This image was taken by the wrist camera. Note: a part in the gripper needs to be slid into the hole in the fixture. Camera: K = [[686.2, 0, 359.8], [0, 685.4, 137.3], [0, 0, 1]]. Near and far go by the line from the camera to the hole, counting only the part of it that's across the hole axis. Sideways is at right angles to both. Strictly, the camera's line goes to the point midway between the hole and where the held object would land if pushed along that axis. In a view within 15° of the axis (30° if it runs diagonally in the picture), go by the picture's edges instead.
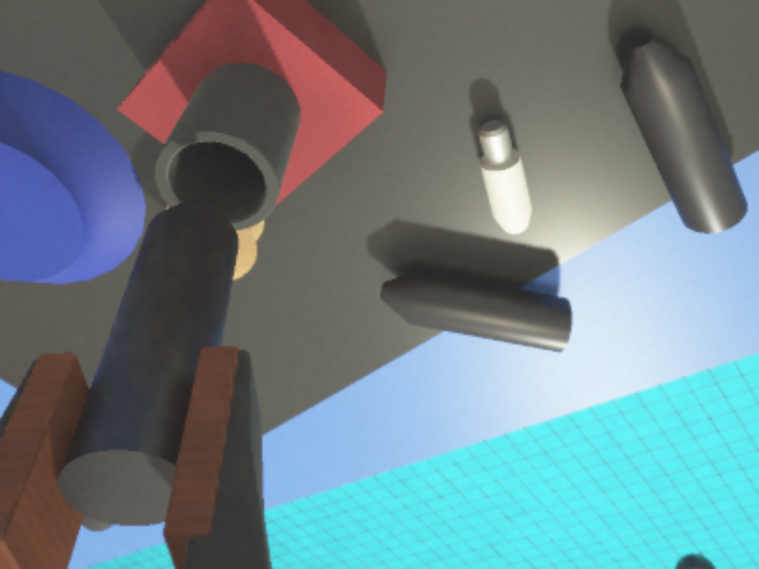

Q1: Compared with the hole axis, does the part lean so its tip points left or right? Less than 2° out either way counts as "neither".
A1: left
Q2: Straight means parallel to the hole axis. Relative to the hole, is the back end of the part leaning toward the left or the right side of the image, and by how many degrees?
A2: Toward the right side, 5.7 degrees
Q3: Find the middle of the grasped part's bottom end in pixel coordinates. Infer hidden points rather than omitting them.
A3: [201, 206]
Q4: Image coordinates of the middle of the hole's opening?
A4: [216, 183]
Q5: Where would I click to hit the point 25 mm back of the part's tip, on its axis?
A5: [183, 277]
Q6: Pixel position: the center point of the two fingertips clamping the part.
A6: [152, 395]
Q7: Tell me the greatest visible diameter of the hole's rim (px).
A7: 99
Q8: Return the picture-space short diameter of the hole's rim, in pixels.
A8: 75
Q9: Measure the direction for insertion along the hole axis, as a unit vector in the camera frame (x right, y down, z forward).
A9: [0.08, -0.54, 0.84]
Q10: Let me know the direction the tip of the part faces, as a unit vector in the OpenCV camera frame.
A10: [-0.03, -0.54, 0.84]
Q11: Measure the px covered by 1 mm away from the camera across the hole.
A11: 2.9
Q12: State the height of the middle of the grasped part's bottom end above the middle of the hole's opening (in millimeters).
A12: 10.3
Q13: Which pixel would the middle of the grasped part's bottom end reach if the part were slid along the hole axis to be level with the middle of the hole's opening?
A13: [212, 182]
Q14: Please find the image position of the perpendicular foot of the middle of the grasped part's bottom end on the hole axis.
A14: [205, 208]
